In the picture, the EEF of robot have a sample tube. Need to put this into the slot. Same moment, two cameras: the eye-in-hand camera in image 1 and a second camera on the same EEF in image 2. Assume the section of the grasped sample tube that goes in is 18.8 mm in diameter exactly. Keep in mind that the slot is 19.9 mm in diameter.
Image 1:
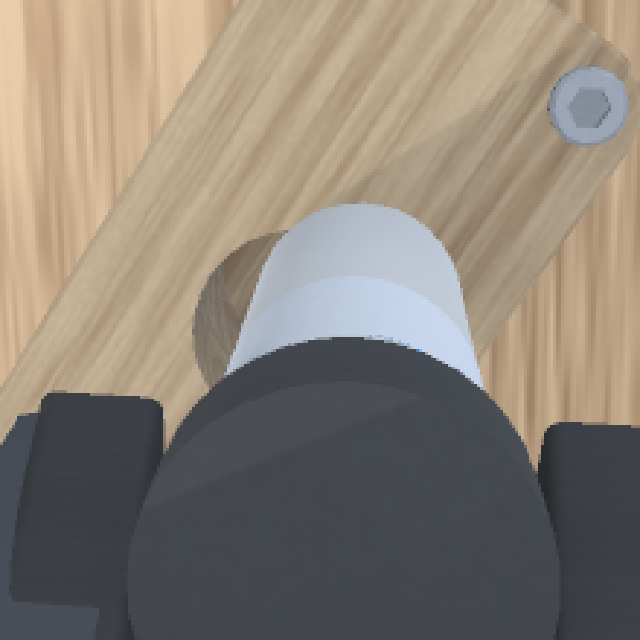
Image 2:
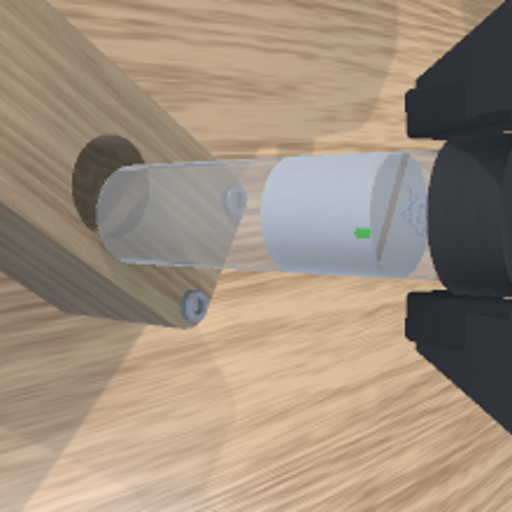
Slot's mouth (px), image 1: (297, 335)
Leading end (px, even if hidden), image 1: (358, 303)
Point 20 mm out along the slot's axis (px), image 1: (287, 386)
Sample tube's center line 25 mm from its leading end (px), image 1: (354, 362)
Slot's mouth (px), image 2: (112, 185)
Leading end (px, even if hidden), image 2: (129, 214)
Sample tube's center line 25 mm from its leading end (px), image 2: (229, 214)
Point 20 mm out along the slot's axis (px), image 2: (188, 183)
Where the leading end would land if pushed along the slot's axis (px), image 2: (125, 214)
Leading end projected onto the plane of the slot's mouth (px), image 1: (358, 300)

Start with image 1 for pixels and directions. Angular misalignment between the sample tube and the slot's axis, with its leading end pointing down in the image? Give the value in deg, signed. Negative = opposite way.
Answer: 0

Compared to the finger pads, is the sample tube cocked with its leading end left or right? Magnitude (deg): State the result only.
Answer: 0 degrees

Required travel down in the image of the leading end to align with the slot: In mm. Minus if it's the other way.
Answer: 3.4

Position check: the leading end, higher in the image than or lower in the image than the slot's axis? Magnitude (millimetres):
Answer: 3.4 mm higher
